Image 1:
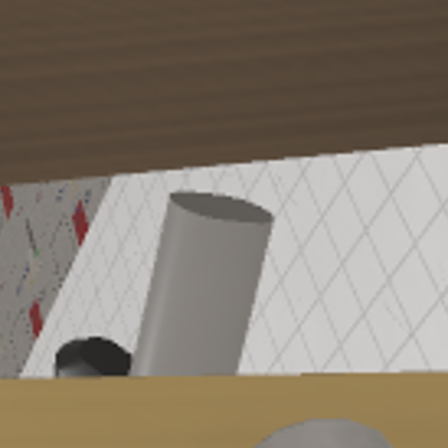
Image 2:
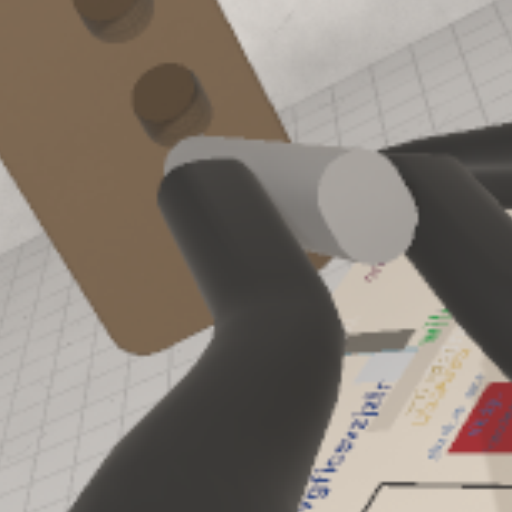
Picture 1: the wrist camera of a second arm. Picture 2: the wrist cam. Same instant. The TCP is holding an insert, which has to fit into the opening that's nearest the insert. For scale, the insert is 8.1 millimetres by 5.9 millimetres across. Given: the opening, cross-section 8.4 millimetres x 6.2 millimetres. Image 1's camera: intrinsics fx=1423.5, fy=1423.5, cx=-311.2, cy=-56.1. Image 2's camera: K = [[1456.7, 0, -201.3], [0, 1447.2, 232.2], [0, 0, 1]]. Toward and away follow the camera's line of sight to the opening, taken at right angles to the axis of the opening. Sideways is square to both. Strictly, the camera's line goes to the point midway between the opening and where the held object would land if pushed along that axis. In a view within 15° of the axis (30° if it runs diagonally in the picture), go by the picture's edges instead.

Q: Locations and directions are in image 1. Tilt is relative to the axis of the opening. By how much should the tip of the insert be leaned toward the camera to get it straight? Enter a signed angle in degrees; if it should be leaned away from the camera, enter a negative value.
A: 21°
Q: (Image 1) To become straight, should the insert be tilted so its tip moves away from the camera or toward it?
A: It should be tilted so its tip moves toward the camera.
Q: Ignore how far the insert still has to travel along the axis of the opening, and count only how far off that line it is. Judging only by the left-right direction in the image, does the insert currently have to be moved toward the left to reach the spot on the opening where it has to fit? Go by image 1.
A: Yes
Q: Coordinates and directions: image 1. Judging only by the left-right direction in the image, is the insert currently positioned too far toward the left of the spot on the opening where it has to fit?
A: No
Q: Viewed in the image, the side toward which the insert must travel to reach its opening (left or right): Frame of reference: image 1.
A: Left
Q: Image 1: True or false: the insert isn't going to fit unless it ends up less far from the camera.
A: True
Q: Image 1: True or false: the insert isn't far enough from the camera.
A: False
